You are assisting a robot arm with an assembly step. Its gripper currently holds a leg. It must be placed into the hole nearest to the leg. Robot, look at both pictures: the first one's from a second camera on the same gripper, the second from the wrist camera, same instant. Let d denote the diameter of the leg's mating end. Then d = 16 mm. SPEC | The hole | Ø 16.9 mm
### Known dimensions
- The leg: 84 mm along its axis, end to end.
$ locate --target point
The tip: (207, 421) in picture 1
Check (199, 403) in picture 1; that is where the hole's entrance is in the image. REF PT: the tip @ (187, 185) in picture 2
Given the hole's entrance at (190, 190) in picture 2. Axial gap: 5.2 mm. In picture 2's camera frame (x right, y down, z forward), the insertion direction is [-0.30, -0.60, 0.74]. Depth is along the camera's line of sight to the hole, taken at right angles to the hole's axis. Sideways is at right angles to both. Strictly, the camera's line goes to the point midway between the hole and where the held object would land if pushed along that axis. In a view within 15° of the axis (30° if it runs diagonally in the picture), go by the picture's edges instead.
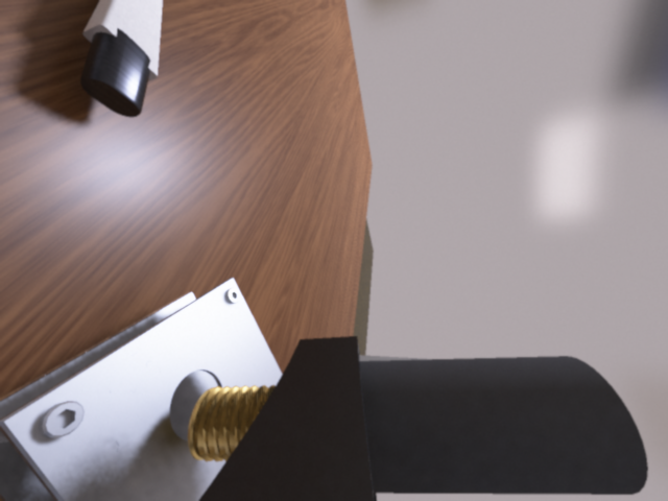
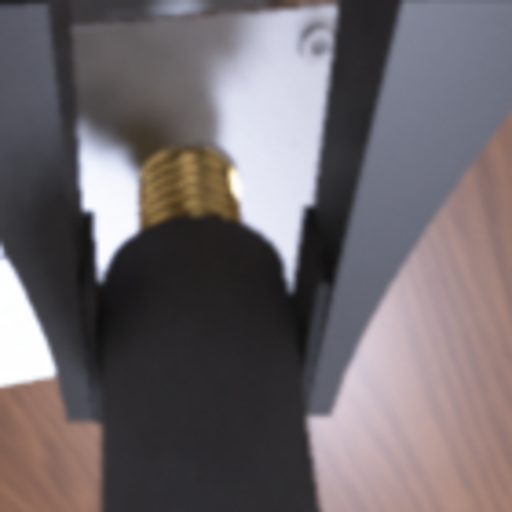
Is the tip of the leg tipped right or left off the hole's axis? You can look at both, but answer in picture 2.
Right
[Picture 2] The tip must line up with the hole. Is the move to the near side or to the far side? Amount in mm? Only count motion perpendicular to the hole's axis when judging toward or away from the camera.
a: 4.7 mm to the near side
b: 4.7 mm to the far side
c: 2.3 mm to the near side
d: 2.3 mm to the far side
b
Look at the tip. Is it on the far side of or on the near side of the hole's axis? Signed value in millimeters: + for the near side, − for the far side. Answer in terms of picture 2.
4.7
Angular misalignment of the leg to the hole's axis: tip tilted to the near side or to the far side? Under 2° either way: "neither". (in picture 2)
neither
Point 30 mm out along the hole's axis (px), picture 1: (291, 389)
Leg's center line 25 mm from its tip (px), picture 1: (303, 420)
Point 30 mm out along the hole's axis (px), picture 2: (260, 293)
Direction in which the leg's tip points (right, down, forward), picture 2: [-0.03, -0.74, 0.67]
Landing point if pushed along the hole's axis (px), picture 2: (176, 169)
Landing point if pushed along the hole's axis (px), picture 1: (192, 423)
